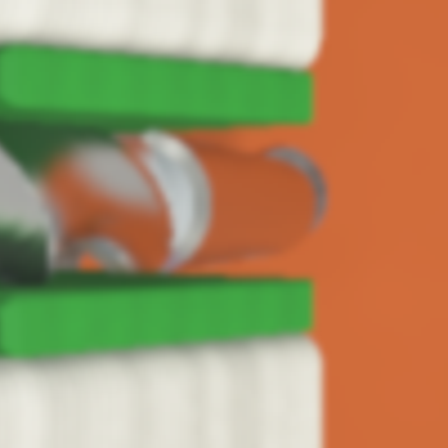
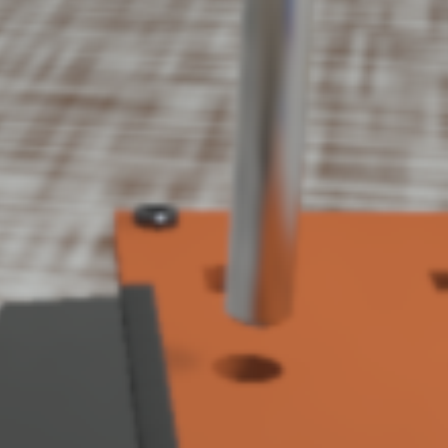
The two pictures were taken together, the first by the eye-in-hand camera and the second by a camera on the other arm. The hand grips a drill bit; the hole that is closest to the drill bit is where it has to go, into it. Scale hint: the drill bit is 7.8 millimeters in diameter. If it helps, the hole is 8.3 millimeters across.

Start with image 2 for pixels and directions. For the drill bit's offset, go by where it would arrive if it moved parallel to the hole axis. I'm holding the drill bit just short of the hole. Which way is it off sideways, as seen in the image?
Right.
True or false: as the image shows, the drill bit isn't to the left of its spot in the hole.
True
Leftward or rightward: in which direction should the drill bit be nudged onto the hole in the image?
Leftward
